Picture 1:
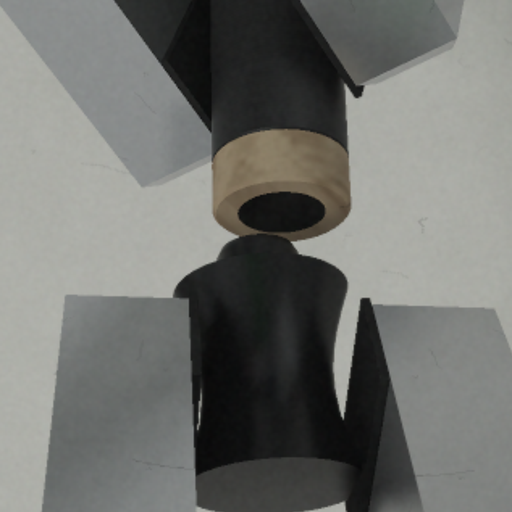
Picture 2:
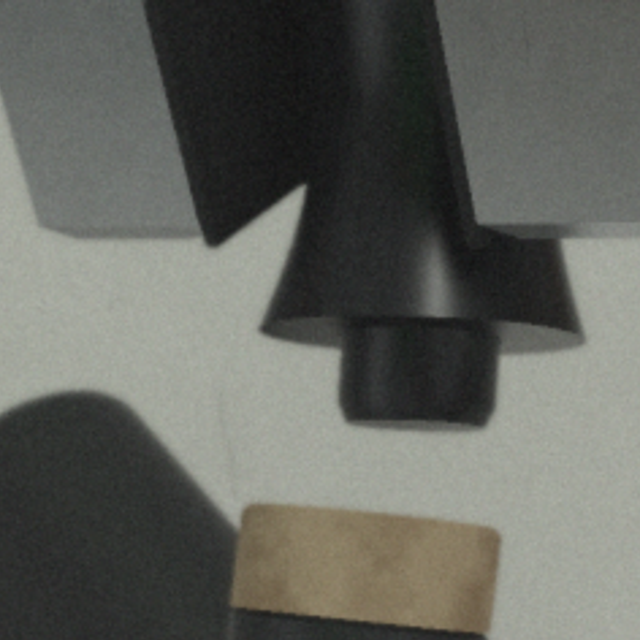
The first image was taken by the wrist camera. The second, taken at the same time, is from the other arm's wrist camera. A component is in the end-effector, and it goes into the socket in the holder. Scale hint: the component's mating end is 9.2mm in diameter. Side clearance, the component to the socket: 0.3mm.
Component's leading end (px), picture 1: (257, 251)
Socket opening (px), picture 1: (281, 213)
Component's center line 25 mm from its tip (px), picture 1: (273, 468)
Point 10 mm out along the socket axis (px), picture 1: (284, 294)
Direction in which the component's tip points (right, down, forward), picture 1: [-0.04, -0.91, 0.41]
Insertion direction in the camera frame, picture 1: [0.01, -0.93, 0.38]
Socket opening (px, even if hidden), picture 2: (371, 516)
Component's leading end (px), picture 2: (415, 426)
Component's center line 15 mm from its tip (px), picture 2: (431, 163)
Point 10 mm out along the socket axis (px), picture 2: (390, 347)
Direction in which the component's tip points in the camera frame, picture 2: [-0.05, 1.00, 0.06]
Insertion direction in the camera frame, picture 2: [-0.11, 0.99, 0.07]
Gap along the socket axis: 0.53 cm
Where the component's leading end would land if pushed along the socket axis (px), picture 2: (404, 518)
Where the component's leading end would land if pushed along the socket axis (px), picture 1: (256, 208)
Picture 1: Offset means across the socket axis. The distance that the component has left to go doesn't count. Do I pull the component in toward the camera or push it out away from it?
Push it out away from the camera, 1.4 mm.
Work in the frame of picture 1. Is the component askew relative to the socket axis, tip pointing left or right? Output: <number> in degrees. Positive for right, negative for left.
-2.8
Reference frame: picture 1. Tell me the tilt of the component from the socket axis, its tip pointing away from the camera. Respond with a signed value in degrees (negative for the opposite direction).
1.4
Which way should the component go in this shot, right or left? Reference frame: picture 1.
It should go right.
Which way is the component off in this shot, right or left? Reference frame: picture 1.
It's off to the left.
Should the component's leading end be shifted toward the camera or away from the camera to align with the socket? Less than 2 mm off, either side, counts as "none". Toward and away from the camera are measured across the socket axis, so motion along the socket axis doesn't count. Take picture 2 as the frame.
Away
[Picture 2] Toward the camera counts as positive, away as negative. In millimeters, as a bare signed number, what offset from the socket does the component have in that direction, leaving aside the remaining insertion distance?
2.5
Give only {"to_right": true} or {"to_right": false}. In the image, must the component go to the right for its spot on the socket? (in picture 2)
{"to_right": false}
